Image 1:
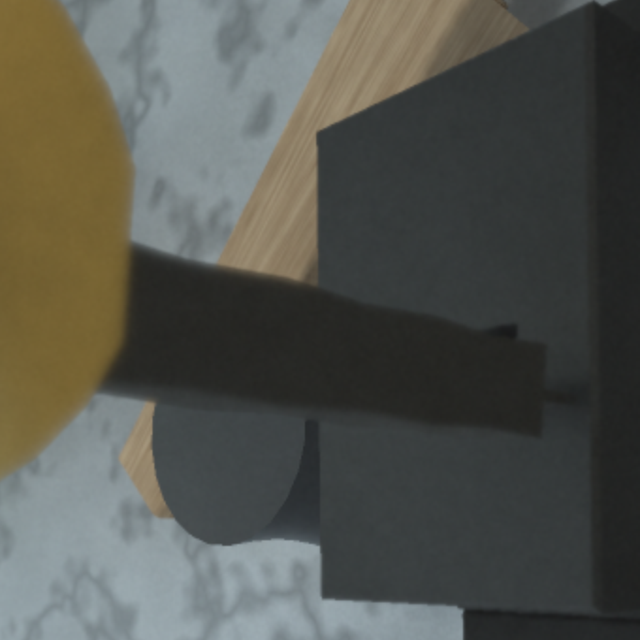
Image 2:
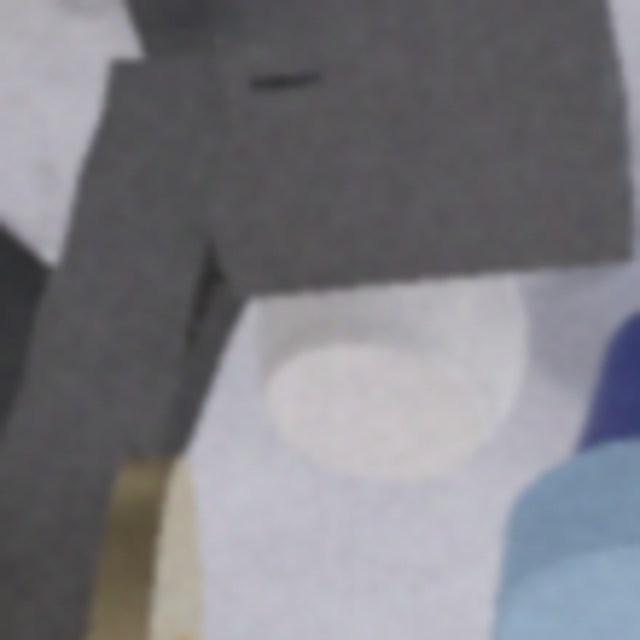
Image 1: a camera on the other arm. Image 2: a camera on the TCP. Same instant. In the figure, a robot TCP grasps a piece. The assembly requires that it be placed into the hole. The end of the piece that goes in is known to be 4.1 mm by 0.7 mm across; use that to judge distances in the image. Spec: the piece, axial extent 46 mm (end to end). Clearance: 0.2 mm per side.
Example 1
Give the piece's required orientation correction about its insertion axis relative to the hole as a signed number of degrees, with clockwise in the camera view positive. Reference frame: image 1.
-4.5°
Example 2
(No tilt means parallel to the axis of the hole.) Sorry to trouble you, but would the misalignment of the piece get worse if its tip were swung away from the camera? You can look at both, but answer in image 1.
Yes
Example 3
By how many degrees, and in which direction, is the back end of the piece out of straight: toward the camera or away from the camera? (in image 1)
2.2°, toward the camera
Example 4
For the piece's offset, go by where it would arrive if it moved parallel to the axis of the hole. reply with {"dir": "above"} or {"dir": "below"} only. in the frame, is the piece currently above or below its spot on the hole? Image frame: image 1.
{"dir": "below"}
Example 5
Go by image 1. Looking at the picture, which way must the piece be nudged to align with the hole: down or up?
Up
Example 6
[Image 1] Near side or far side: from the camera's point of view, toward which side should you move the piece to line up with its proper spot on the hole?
Far side
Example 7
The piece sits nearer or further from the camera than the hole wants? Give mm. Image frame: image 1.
Nearer, 6.3 mm.
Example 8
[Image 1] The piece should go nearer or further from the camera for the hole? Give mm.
Further, 6.3 mm.
